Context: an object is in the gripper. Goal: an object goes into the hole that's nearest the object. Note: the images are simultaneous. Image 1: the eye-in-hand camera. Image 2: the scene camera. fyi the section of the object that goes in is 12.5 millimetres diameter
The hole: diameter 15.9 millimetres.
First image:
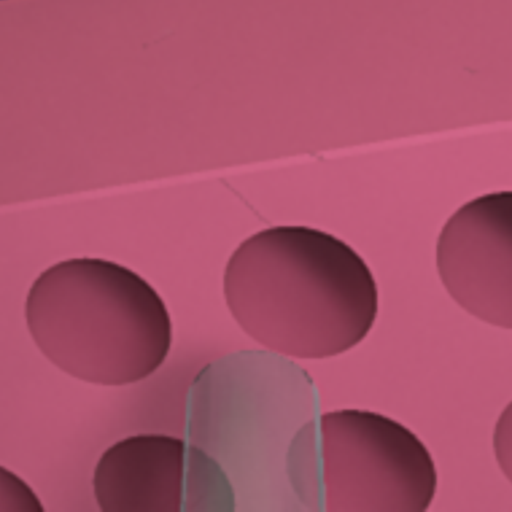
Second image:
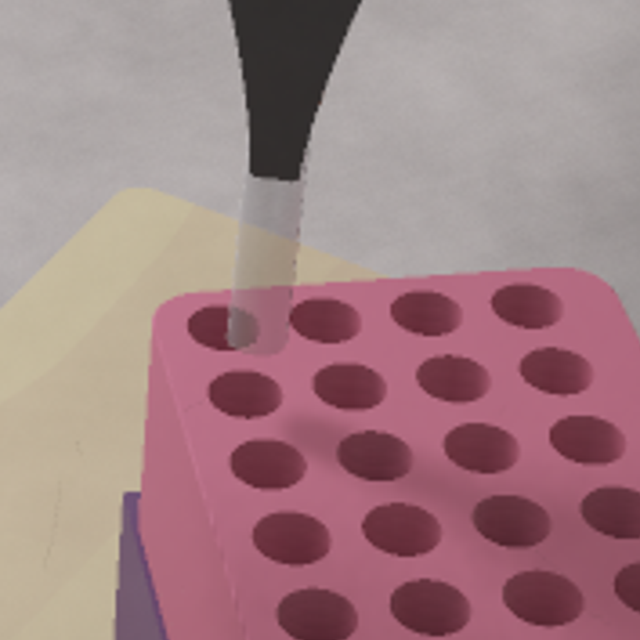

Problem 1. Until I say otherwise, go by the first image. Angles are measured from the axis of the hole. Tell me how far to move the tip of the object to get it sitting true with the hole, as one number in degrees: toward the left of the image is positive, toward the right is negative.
-11°
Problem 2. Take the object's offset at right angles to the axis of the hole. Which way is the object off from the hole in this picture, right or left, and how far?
Left, 1.4 mm
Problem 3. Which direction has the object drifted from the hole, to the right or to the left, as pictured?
It has drifted to the left.
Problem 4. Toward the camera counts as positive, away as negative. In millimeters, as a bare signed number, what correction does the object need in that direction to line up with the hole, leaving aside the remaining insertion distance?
1.8
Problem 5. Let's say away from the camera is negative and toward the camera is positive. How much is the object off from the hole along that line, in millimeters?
-1.8 mm
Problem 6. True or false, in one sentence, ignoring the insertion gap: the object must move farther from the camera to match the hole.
False, it must not move farther from the camera.
